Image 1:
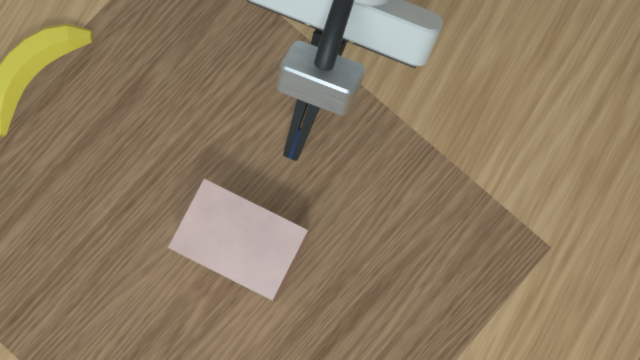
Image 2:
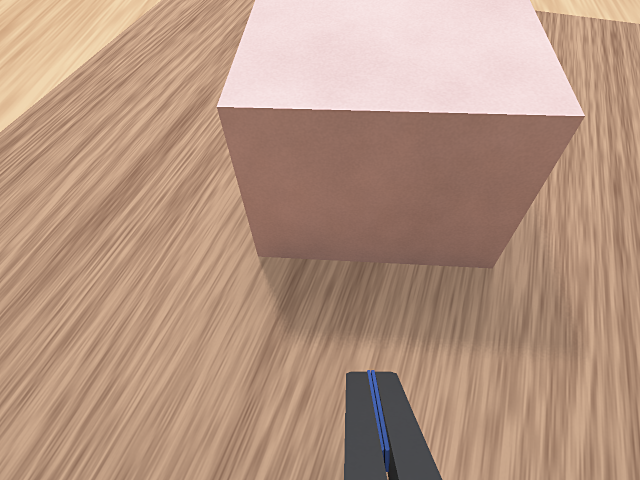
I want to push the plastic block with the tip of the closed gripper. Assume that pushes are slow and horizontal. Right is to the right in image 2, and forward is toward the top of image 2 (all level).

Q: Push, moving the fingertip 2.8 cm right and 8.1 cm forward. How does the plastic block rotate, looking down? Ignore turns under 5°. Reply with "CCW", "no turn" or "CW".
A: CCW
